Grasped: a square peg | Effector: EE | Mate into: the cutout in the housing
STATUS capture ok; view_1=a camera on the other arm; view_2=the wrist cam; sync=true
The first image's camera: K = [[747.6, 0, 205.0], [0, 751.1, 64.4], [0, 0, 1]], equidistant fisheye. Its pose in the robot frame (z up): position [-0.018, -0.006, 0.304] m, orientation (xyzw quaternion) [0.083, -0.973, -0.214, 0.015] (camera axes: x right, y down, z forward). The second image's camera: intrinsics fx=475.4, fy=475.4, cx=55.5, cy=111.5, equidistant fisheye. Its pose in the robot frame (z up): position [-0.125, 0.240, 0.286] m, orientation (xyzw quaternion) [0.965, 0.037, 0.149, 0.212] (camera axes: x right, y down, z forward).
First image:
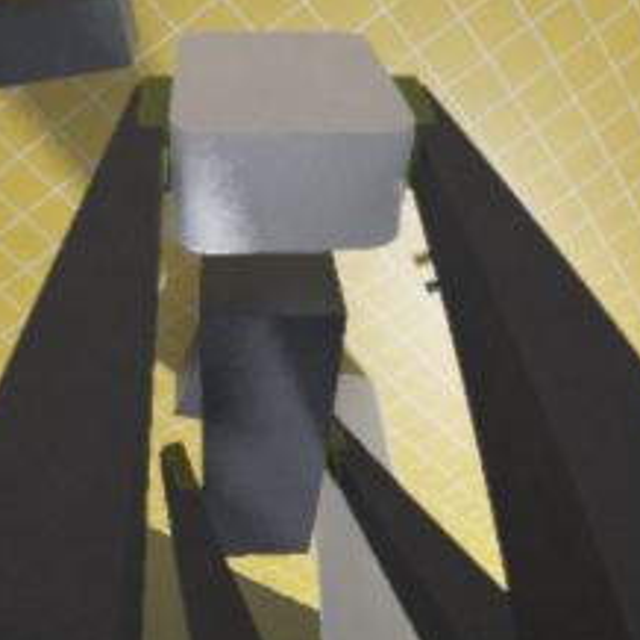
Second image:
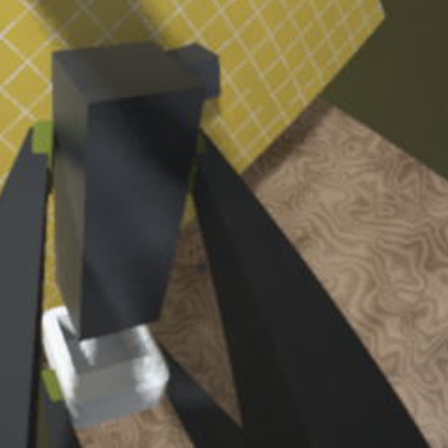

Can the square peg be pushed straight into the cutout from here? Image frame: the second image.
Yes. It's lined up and straight, so guide it straight in.
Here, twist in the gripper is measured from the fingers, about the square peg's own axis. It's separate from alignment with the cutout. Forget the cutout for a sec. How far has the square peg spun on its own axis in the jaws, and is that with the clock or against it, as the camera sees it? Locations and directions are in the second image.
17 degrees against the clock
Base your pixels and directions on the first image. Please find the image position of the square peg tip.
(269, 272)
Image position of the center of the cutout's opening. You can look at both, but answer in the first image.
(274, 175)
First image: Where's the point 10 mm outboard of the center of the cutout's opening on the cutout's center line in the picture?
(272, 214)
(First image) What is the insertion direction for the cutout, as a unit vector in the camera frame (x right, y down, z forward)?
[0.00, -0.93, -0.36]
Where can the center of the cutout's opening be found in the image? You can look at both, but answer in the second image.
(101, 335)
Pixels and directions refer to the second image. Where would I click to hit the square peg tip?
(105, 300)
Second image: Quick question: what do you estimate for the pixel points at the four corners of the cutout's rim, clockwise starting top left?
(55, 315), (123, 299), (150, 354), (76, 375)
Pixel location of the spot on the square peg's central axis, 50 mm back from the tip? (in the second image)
(114, 206)
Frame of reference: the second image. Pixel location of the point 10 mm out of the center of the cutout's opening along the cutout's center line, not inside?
(102, 322)
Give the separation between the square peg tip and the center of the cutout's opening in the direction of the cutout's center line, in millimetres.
26 mm
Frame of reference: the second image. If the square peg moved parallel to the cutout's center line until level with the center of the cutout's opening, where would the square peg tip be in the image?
(101, 335)
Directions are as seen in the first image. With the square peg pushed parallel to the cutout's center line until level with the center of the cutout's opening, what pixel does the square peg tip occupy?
(274, 175)
